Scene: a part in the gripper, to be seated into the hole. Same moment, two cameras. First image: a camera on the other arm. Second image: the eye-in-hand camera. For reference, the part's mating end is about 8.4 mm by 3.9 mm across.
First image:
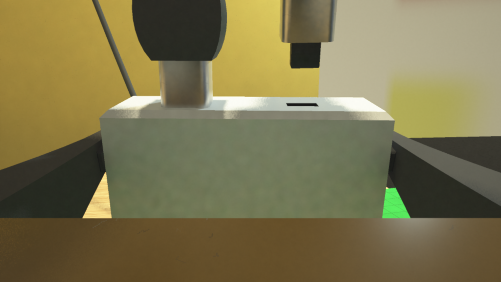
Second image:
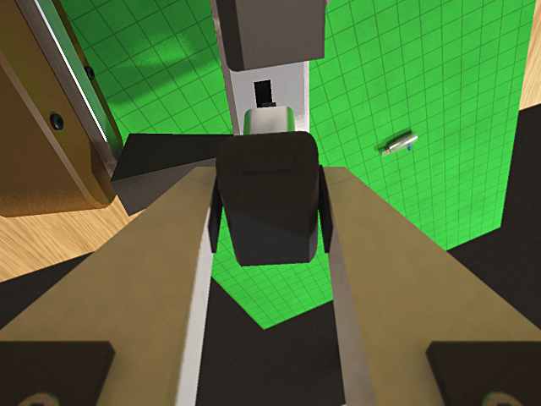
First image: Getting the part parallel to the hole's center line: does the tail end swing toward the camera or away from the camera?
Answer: away

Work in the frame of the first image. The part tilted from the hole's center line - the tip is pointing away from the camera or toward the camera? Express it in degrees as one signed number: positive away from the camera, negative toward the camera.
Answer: 9.5

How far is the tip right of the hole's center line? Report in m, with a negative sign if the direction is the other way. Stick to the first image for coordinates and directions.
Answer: 0.000

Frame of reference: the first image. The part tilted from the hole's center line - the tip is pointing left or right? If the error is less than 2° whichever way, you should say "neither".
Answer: neither
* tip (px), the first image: [304, 66]
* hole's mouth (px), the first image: [302, 104]
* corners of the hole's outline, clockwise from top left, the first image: [285, 102], [316, 103], [318, 106], [287, 106]
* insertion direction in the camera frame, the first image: [0.00, 0.96, 0.30]
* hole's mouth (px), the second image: [263, 95]
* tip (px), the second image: [270, 115]
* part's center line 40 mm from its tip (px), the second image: [271, 216]
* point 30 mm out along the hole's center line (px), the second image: [282, 153]
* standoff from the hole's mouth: 0.011 m
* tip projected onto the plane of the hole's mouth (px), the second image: [263, 95]
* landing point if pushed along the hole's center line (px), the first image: [302, 104]

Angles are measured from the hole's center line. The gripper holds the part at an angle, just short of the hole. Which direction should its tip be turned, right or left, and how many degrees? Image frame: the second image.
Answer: Left, 9.0 degrees

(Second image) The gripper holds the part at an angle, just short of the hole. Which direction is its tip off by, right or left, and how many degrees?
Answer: Right, 9.0 degrees

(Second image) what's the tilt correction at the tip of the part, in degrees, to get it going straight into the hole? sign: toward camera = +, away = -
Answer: +3.2°
